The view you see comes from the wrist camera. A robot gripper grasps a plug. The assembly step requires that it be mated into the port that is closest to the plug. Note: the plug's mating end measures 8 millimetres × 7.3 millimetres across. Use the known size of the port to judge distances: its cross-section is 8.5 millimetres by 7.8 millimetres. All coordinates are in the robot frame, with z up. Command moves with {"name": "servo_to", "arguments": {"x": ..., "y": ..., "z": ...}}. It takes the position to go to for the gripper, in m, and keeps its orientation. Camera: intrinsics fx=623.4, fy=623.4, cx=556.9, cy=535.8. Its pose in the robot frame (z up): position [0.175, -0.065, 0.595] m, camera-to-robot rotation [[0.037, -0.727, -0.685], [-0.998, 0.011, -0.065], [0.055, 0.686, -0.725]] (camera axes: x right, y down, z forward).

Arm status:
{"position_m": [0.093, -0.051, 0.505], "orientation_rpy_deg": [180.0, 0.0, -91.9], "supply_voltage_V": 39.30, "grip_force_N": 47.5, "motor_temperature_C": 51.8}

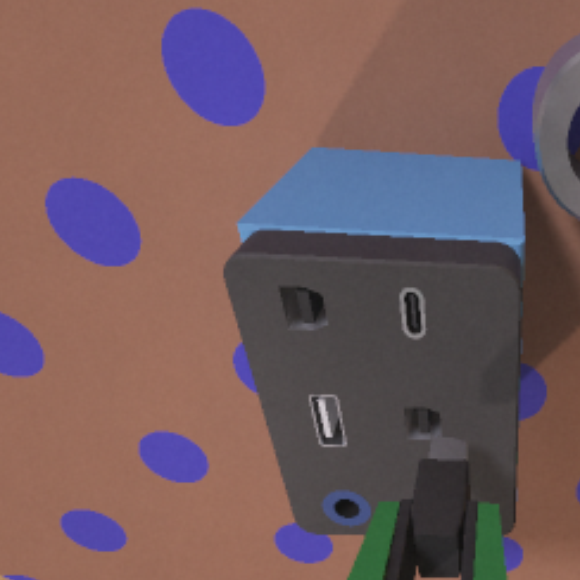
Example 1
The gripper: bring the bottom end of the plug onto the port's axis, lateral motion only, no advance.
{"name": "servo_to", "arguments": {"x": 0.095, "y": -0.045, "z": 0.505}}
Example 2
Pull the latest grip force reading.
47.5 N
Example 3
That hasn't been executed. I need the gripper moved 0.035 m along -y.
{"name": "servo_to", "arguments": {"x": 0.093, "y": -0.086, "z": 0.505}}
